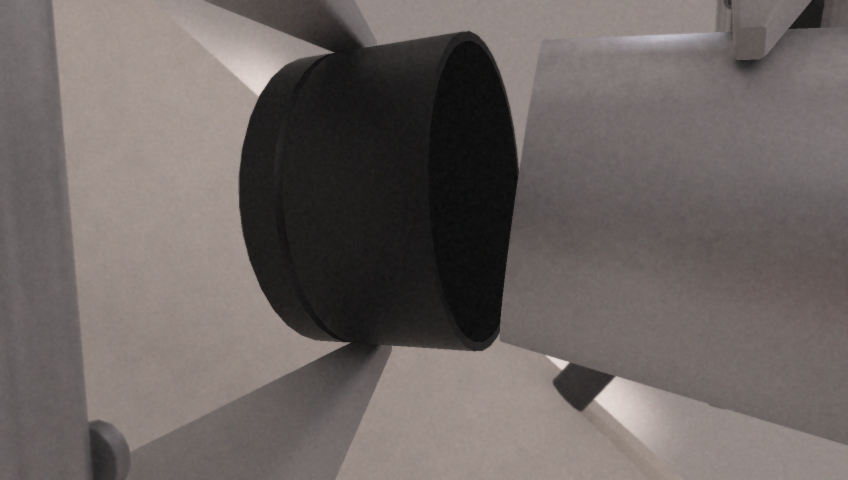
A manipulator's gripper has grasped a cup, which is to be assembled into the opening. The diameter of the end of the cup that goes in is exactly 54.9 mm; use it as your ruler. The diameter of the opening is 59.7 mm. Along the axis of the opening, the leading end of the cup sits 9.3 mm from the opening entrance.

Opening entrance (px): (484, 193)
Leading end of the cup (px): (522, 194)
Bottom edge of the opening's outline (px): (489, 337)
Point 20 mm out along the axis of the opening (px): (585, 189)
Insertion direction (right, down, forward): [-0.92, 0.02, 0.39]
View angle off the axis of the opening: 73°
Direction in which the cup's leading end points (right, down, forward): [-0.97, -0.14, 0.20]
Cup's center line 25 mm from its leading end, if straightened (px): (668, 188)
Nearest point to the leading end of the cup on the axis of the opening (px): (529, 191)
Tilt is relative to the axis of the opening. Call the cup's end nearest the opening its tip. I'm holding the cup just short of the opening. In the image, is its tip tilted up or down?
Up
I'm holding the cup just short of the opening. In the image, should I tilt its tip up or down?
Down
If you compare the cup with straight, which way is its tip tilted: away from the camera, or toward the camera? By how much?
Toward the camera, 11 degrees
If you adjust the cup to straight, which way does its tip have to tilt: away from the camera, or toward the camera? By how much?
Away from the camera, 11 degrees
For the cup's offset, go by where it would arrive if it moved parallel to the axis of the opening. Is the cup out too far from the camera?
No
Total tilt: 15°
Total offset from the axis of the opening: 6 mm
